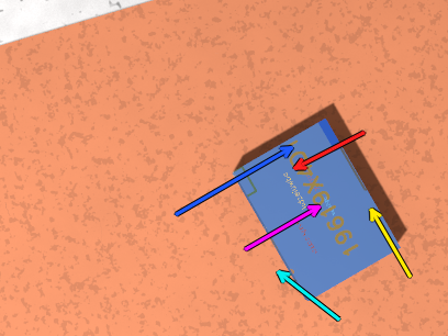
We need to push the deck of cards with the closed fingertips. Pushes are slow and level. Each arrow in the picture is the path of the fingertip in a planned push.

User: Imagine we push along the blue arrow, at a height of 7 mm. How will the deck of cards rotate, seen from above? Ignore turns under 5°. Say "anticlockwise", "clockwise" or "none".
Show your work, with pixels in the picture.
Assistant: The push goes from (176, 214) to (291, 147).
In the picture, it goes mostly right.
The center of mass is at (315, 210).
The push's line passes above the center of mass.
Pushing right, above the center of mass, turns it clockwise.
Answer: clockwise
